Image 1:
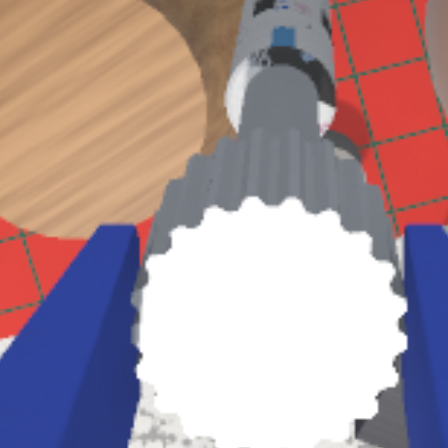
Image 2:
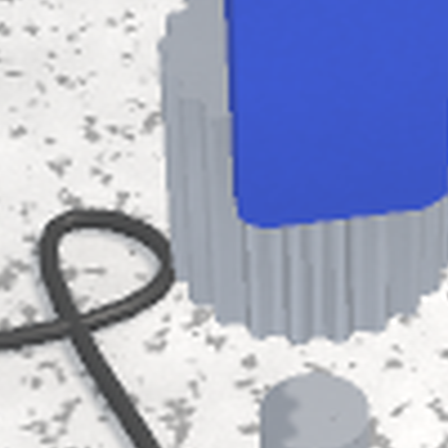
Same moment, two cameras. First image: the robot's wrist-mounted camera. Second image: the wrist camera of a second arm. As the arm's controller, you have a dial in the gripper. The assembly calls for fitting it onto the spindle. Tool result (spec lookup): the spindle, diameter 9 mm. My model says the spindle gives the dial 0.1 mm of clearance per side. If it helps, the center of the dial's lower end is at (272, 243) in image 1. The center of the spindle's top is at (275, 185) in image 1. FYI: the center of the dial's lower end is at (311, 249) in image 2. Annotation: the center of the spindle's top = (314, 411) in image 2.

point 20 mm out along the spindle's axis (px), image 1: (271, 254)
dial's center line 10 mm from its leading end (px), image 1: (270, 284)
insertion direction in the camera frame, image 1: [0.00, -0.19, 0.98]
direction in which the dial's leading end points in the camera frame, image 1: [-0.01, -0.19, 0.98]
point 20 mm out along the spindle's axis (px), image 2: (311, 223)
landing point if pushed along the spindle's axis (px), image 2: (314, 410)
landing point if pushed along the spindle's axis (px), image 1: (276, 185)
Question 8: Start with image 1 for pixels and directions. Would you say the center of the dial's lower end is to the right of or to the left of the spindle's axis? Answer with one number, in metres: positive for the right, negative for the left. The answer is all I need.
0.0001
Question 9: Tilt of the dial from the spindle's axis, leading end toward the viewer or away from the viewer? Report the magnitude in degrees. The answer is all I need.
0.0°
